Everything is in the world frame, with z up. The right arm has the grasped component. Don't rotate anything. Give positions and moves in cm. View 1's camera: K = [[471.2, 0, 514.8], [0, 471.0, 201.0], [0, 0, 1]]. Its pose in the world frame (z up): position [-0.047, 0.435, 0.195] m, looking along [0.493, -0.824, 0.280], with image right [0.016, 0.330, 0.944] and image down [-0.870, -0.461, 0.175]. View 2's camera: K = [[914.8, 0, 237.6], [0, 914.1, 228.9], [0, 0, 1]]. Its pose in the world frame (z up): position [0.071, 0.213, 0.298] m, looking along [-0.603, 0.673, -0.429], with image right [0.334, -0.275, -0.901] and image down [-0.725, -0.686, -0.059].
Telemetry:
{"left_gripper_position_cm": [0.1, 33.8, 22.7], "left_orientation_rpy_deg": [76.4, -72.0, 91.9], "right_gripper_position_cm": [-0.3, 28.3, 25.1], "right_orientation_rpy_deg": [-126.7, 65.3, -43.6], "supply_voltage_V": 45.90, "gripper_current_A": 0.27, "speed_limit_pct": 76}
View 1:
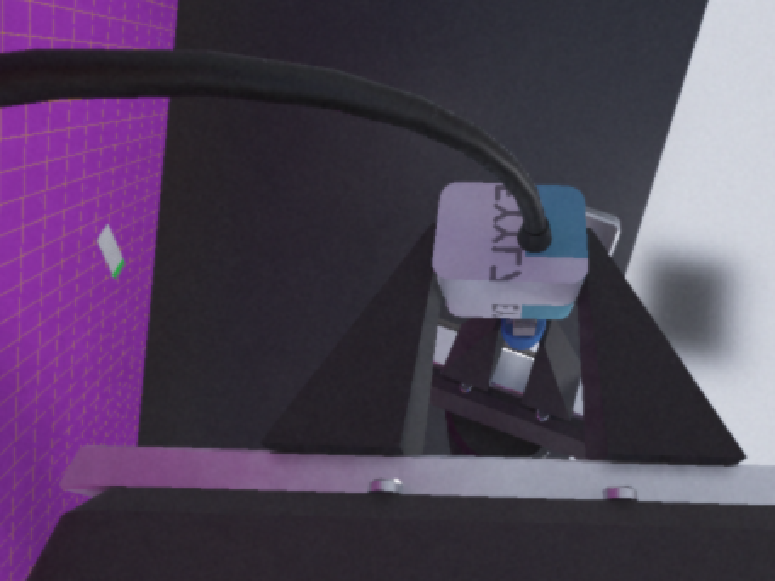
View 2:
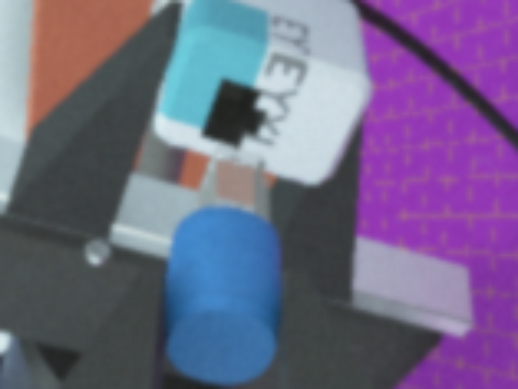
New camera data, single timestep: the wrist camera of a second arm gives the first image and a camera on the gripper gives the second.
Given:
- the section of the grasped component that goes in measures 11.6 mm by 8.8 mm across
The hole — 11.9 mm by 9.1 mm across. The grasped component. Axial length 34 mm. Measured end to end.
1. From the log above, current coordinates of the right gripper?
[-0.3, 28.3, 25.1]
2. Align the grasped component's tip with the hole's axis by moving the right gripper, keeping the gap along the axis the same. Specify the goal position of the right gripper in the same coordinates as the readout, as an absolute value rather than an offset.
[-0.3, 28.3, 25.1]
